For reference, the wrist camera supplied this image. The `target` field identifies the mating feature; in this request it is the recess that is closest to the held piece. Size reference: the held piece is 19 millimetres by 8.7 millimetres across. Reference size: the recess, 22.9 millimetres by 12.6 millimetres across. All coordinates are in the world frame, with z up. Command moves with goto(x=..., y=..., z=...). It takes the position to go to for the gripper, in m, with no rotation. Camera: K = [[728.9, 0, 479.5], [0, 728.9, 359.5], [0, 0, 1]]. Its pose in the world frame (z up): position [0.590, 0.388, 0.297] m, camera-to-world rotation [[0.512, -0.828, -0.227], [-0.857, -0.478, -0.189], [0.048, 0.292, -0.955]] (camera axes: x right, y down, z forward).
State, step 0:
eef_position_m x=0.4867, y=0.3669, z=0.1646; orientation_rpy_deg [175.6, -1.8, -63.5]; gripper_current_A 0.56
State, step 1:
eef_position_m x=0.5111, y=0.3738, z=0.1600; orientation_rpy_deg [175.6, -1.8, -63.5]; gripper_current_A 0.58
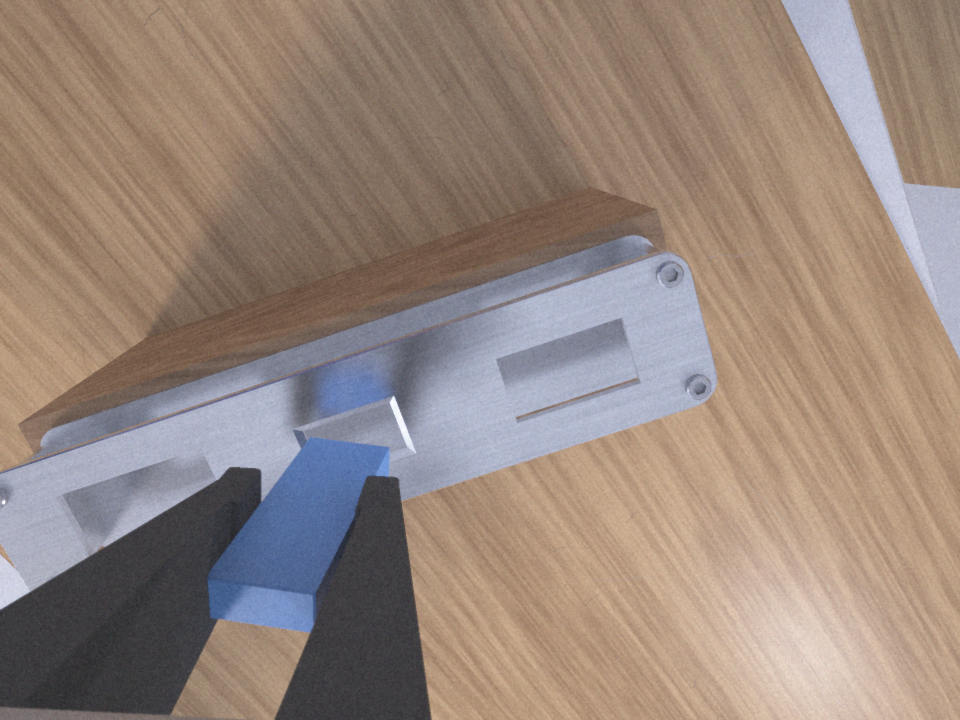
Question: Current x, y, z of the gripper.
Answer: x=0.5111, y=0.3738, z=0.1600

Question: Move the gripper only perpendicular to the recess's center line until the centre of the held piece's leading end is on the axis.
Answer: goto(x=0.5113, y=0.3738, z=0.1600)

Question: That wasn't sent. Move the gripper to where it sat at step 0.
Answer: goto(x=0.4867, y=0.3669, z=0.1646)

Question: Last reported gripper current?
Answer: 0.58 A
